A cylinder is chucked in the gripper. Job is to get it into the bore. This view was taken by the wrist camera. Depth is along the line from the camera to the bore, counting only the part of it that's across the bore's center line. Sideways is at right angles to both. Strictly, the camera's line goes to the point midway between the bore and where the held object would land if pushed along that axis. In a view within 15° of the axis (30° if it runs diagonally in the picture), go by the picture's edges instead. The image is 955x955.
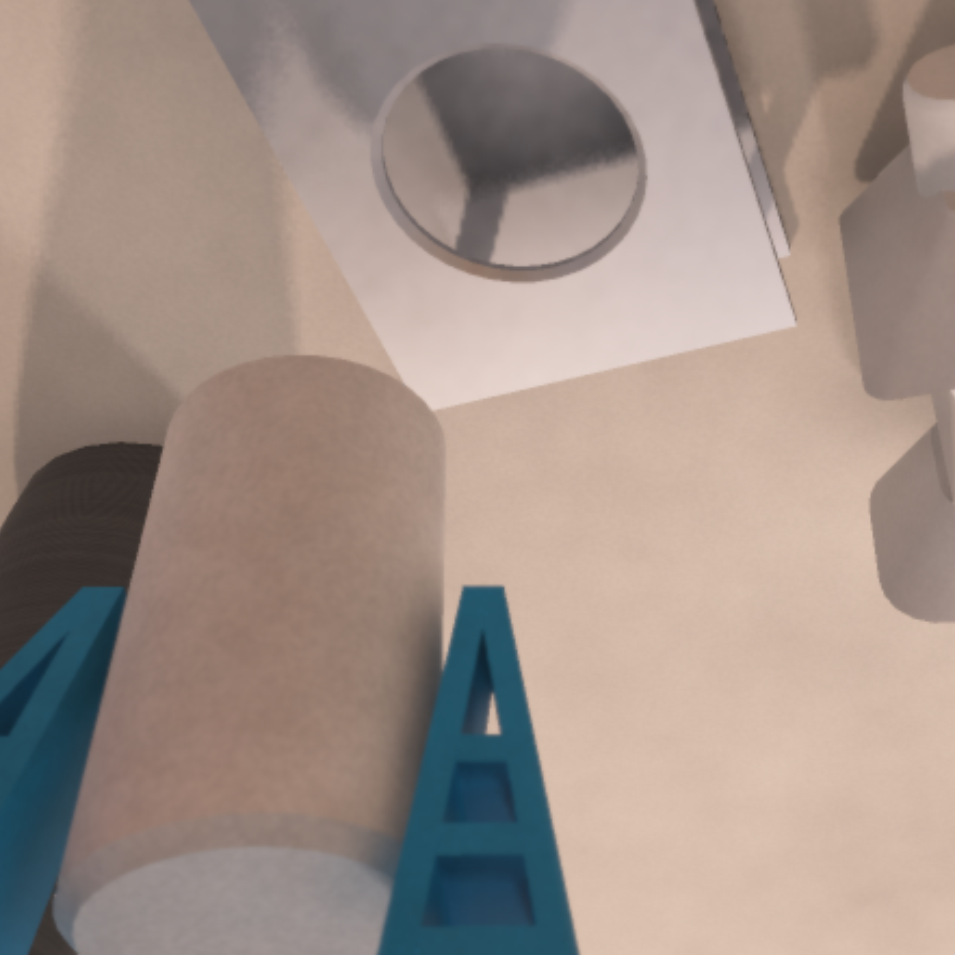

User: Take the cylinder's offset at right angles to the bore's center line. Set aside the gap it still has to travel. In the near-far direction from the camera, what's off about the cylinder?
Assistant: It's too far from the camera.
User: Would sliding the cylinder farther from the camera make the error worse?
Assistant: Yes
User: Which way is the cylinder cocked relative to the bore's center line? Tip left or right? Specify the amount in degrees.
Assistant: Left, 9 degrees
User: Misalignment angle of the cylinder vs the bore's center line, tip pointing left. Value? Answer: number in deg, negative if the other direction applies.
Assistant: 9
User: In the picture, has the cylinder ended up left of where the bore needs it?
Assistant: Yes
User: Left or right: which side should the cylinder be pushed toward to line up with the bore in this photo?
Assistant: right
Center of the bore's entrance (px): (509, 170)
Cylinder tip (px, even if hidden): (311, 442)
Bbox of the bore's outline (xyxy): [379, 53, 637, 274]
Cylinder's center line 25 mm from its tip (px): (288, 627)
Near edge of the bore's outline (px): (547, 60)
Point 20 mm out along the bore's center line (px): (485, 267)
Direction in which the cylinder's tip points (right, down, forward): [-0.16, -0.65, 0.75]
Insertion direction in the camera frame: [-0.02, -0.59, 0.80]
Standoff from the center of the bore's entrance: 23 mm
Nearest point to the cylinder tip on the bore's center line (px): (482, 282)
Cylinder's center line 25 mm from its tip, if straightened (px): (247, 617)
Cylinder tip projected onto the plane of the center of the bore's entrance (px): (356, 321)
